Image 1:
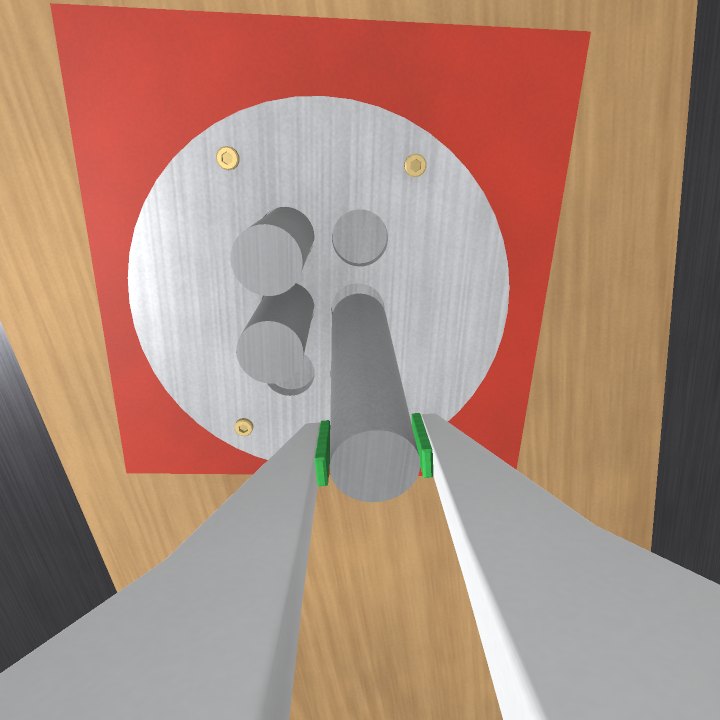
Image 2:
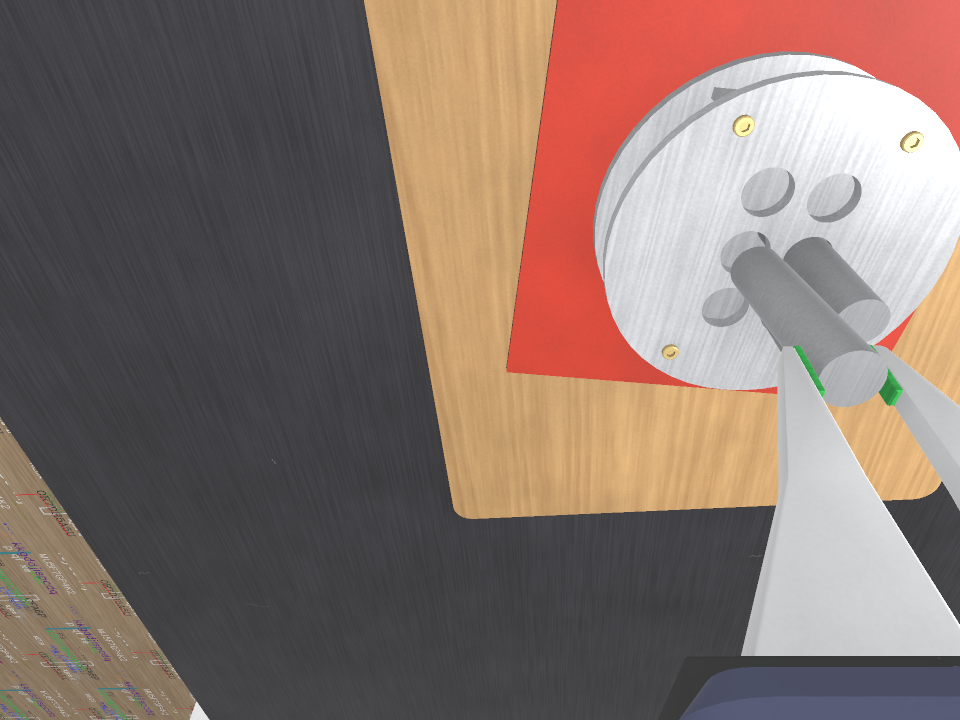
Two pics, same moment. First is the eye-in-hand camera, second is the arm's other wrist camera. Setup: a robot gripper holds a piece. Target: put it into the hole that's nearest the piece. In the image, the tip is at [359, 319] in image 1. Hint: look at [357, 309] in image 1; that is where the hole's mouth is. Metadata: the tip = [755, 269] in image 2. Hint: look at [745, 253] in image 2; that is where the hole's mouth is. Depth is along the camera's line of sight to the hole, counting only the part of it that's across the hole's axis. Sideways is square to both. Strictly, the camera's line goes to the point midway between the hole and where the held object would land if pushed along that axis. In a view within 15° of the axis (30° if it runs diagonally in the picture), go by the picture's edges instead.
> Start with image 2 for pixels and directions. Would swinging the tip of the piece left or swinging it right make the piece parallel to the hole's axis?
Right
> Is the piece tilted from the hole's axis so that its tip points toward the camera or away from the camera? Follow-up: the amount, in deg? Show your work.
Tip at [755, 269]
50 mm back along its center line: [837, 362]
If it were straight, that would be at [832, 382]
The difference has a component of 14.6 px toward the camera
At about 3.49 px/mm, that's 14.6 / 3.49 = 4.2 mm
Its rear end leans asin(4.2 / 50) = 5° that way, so its tip points away from the camera
So: Away, 5°
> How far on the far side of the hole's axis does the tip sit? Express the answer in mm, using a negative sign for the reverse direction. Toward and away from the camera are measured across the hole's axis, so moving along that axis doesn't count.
0.0
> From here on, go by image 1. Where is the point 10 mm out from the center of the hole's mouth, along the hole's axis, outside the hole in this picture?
[358, 320]
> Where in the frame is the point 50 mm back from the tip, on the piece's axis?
[372, 440]
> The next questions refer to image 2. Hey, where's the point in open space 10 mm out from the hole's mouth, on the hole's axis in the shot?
[756, 270]
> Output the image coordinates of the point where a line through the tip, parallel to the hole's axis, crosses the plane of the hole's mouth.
[744, 254]
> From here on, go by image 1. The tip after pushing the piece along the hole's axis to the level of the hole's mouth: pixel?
[358, 309]
